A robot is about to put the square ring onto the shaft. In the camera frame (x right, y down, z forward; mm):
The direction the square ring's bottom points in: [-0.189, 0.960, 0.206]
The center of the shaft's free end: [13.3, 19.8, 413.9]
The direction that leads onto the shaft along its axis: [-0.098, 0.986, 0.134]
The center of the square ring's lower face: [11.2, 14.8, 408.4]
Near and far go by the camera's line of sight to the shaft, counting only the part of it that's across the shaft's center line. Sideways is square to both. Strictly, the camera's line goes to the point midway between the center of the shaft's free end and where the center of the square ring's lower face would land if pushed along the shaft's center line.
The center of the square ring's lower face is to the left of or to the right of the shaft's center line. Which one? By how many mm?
2.4 mm left
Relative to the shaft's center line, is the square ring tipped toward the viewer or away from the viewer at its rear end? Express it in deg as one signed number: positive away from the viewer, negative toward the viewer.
-4.0
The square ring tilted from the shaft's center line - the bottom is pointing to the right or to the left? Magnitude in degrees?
5.5° left
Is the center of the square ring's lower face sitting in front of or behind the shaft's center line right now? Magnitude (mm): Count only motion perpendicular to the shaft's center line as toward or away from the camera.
4.8 mm in front
